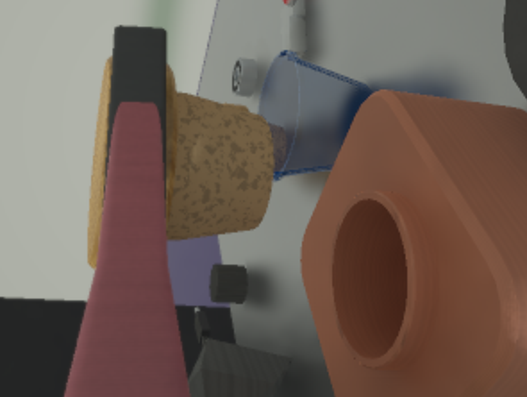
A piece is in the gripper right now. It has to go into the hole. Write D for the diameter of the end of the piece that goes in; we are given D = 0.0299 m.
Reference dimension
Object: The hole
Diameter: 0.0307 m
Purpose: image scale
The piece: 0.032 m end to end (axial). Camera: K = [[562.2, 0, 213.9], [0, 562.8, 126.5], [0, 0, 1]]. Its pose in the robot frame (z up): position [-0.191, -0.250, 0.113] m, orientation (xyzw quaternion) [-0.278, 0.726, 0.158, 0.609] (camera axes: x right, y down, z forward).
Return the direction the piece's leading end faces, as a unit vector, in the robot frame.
[0.04, 0.01, -1.00]

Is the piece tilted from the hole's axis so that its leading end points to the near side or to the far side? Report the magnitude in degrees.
far side, 2°

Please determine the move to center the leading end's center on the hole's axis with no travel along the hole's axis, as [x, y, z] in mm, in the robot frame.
[-19.5, 7.8, 0.0]

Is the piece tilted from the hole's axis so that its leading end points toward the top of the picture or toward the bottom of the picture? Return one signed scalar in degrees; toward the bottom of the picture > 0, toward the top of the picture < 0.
-1

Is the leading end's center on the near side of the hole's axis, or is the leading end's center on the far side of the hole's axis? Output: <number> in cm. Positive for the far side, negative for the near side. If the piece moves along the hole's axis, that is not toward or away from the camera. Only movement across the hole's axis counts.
0.84

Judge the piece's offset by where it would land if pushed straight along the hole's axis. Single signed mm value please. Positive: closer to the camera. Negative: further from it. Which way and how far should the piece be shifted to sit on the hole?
8.4

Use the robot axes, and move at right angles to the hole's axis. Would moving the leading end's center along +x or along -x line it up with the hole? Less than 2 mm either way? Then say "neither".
-x
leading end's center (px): (253, 171)
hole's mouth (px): (365, 276)
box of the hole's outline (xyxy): [332, 199, 407, 358]
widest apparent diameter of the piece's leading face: 115 px
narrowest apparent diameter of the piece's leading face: 37 px
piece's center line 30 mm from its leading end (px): (109, 160)
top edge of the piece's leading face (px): (255, 115)
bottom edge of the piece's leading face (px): (250, 229)
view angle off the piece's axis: 71°
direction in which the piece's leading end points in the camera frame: [0.96, 0.09, 0.25]
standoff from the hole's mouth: 2.21 cm
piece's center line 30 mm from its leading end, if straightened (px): (109, 157)
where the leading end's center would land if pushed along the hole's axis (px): (349, 181)
